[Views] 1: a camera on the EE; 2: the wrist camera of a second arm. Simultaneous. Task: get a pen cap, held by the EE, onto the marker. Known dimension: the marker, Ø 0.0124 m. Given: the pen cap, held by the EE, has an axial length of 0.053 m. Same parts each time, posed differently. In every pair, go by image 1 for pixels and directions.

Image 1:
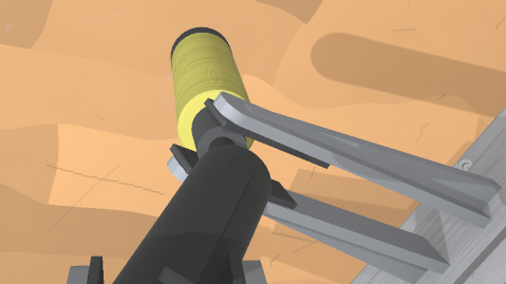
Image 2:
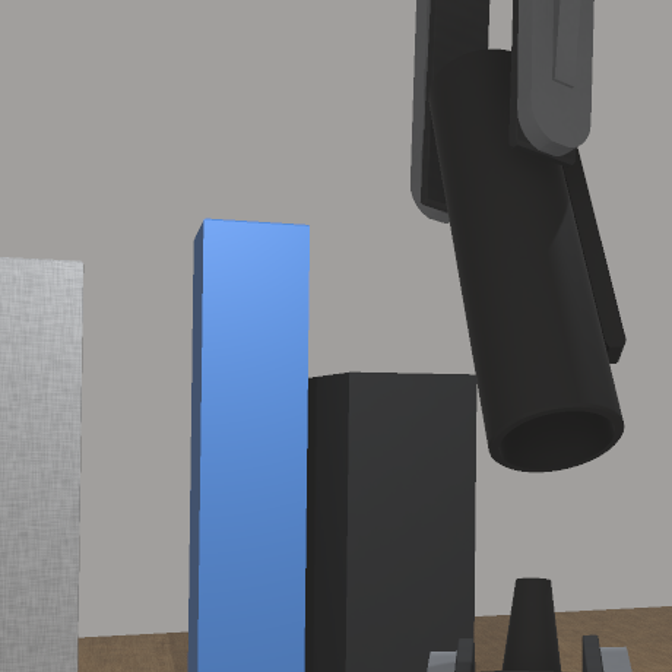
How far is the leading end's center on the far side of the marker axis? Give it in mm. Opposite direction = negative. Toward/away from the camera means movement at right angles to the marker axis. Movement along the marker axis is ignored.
-2.9
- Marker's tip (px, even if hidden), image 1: x=226, y=166
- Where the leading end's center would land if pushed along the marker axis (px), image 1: x=225, y=152
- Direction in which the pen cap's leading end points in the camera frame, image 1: [0.30, -0.27, 0.92]
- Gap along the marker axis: 15.5 mm

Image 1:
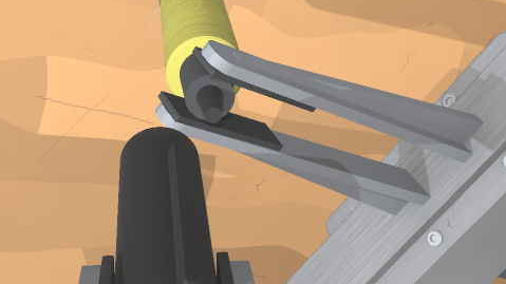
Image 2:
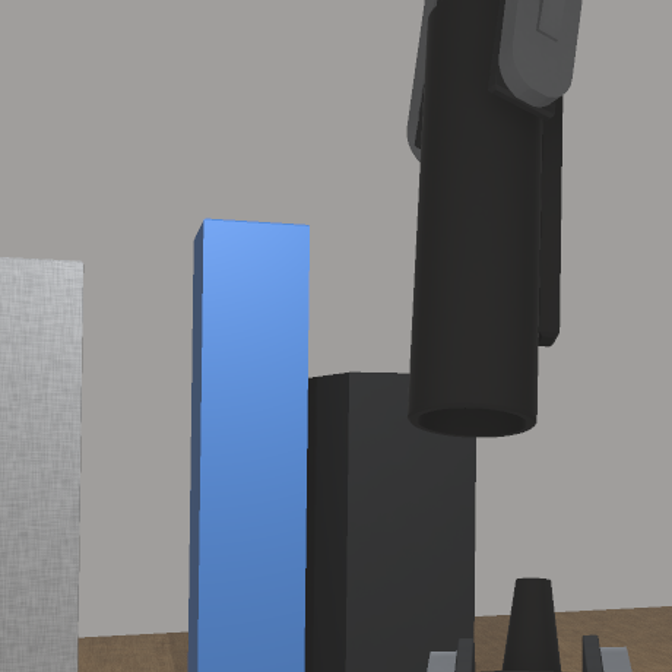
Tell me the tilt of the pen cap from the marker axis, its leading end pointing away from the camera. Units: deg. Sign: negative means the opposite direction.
0
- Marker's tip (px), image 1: x=213, y=115
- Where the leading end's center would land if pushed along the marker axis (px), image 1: x=157, y=119
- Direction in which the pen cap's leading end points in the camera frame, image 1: [-0.02, -0.37, 0.93]
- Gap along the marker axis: 19.4 mm

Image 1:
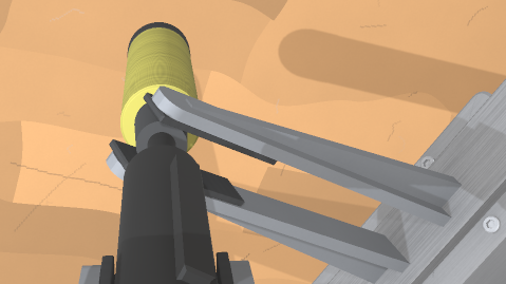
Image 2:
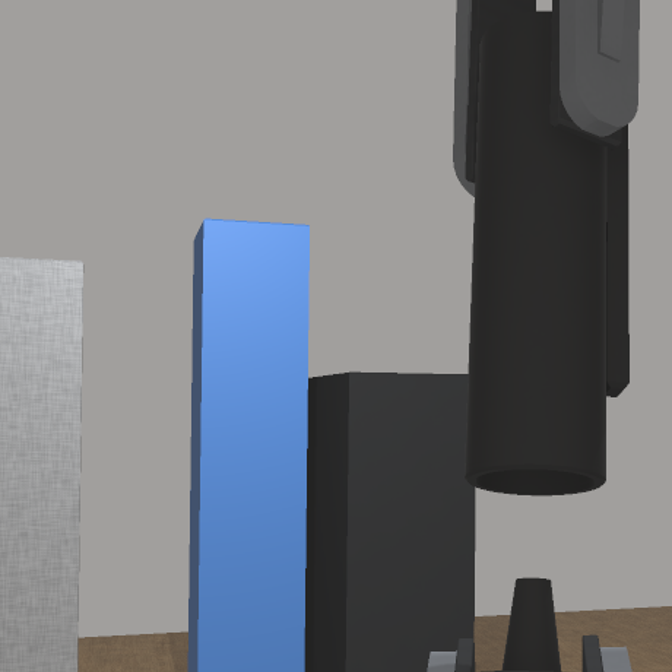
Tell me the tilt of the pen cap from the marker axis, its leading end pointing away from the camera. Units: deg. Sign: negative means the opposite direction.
0
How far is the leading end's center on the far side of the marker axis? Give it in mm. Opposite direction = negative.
0.0
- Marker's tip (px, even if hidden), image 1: x=162, y=161
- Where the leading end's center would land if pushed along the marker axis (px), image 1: x=162, y=161
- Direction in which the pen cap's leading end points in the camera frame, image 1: [-0.01, -0.27, 0.96]
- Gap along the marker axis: 10.4 mm

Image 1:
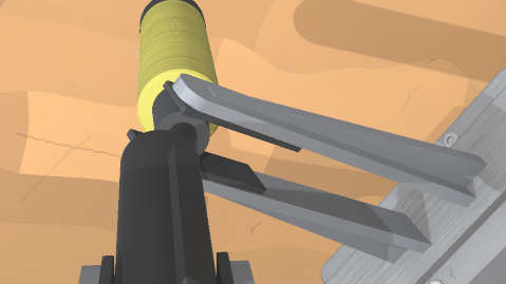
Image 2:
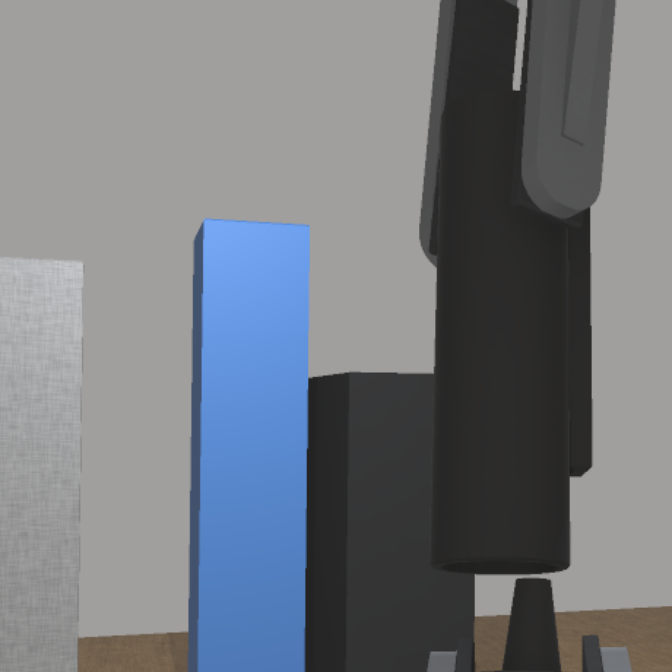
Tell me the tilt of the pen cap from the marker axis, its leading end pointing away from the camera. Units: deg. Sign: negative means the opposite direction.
-2
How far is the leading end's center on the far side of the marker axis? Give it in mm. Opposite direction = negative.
+0.9
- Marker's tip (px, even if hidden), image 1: x=184, y=155
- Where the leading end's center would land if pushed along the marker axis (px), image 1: x=159, y=161
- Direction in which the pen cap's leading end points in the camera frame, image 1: [-0.02, -0.36, 0.93]
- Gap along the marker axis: 1.6 mm

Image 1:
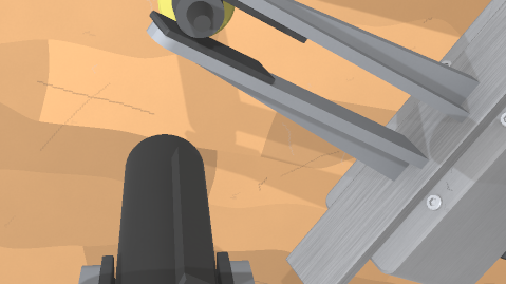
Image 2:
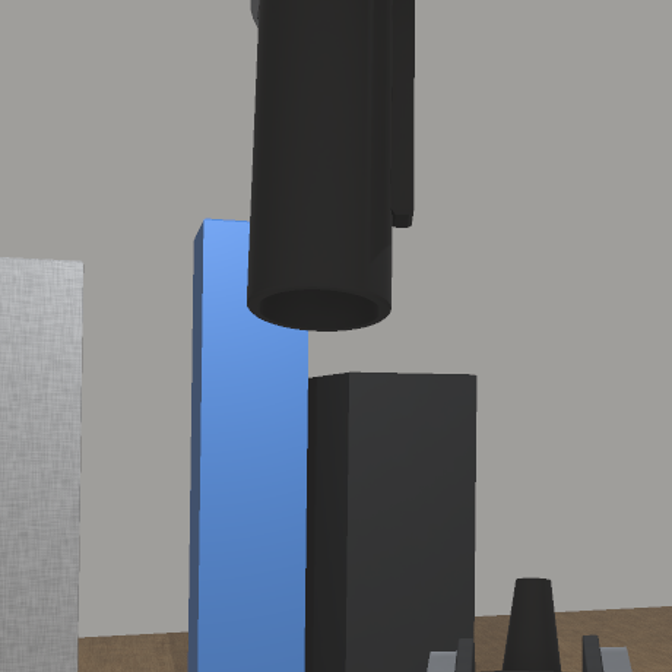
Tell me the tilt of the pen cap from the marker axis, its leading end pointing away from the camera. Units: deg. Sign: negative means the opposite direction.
-3
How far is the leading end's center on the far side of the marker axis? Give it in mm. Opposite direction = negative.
+21.4
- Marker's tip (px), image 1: x=202, y=23
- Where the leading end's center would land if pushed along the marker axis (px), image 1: x=163, y=122
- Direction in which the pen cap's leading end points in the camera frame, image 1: [0.00, -0.33, 0.94]
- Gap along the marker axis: 27.5 mm

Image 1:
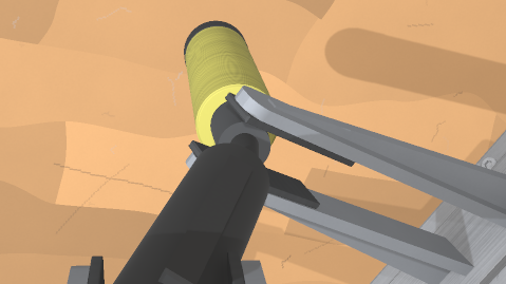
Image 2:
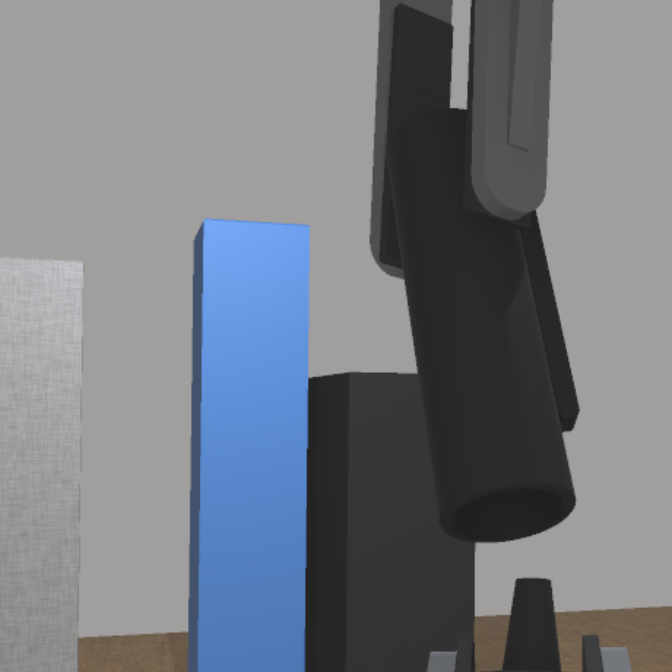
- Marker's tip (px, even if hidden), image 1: x=249, y=163
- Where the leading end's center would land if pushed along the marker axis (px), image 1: x=226, y=165
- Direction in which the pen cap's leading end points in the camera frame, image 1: [0.29, -0.28, 0.92]
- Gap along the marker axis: 7.4 mm
